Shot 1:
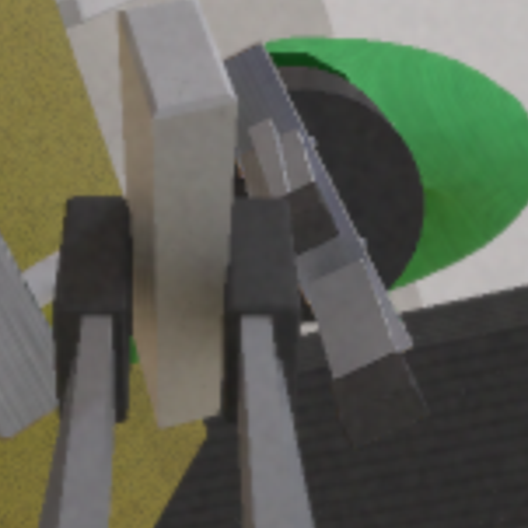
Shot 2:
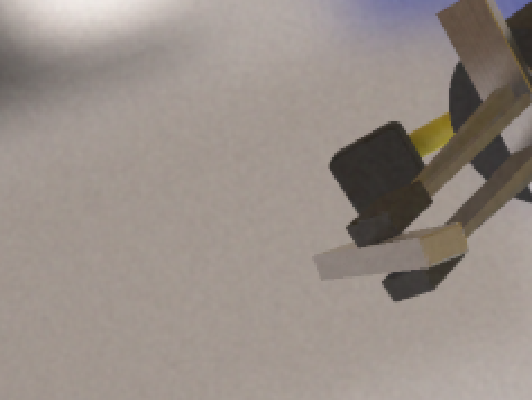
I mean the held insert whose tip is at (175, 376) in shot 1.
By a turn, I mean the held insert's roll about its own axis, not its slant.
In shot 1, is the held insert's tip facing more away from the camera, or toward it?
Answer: Away
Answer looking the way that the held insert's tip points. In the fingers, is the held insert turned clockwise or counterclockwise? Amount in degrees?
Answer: 15 deg counterclockwise
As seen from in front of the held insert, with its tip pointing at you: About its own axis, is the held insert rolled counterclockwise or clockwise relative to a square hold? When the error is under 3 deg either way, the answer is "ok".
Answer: Clockwise
